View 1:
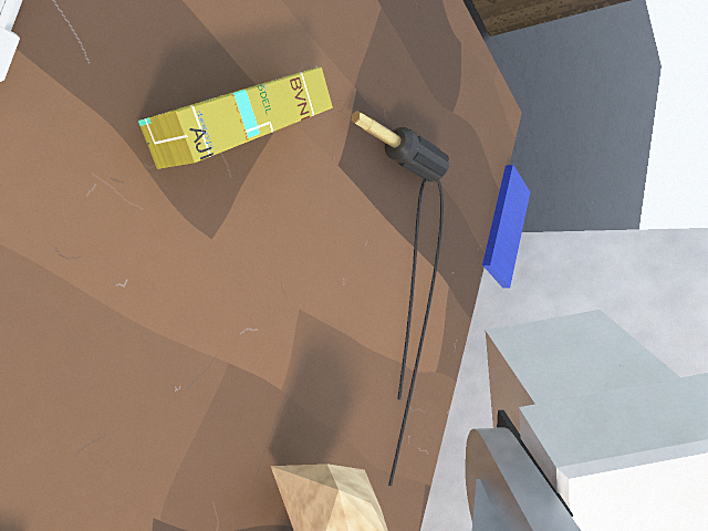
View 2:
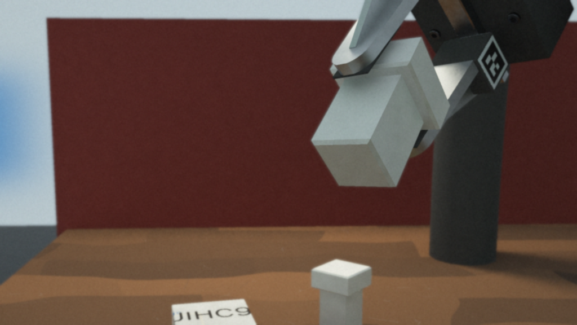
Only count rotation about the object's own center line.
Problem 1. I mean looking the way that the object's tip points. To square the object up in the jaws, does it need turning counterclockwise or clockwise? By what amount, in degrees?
Clockwise, 9.0 degrees
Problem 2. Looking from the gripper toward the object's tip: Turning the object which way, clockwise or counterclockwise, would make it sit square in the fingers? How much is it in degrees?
Clockwise, 9.0 degrees
